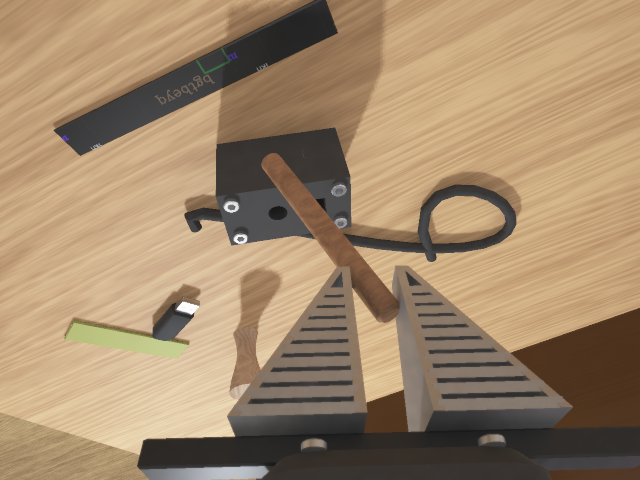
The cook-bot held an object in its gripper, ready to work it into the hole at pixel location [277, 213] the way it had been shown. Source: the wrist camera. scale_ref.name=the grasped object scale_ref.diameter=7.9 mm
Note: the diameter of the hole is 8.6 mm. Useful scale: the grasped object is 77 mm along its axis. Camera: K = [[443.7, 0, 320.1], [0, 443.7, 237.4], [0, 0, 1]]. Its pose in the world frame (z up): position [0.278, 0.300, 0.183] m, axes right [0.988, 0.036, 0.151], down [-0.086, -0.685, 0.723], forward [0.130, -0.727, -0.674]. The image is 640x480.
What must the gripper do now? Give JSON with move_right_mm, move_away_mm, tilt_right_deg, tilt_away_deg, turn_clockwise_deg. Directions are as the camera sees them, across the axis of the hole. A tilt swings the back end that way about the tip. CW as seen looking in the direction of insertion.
{"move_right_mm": 0.6, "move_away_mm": 37.2, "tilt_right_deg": -21, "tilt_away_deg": -2, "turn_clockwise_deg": 0}
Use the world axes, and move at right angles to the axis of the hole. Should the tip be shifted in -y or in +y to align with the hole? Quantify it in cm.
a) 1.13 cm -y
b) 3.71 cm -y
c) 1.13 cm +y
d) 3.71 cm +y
b
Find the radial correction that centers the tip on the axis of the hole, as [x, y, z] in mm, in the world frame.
[2.6, -37.1, 0.0]
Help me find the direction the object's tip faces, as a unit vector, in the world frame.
[-0.36, 0.01, -0.93]
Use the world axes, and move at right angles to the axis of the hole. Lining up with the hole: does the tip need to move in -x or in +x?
+x
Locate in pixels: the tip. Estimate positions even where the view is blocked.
(269, 160)
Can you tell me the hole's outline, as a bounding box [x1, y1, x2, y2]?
[268, 206, 287, 220]
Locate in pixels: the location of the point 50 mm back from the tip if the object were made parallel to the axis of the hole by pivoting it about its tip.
(282, 263)
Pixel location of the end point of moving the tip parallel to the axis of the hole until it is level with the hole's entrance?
(267, 144)
